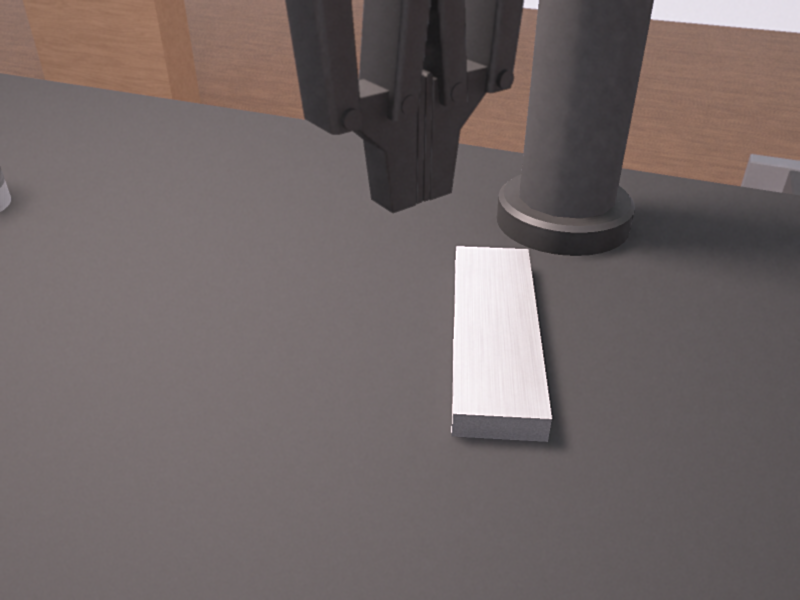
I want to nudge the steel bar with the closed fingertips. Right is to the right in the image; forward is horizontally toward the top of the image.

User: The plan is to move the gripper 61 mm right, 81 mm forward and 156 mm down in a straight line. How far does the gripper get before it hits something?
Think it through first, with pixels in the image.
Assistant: Path of the gripper's tip: (411, 195) to (535, 416)
Height above the table: 154 mm to -2 mm
After 167 mm, a finger hits the steel bar at (537, 407).
Answer: About 167 mm
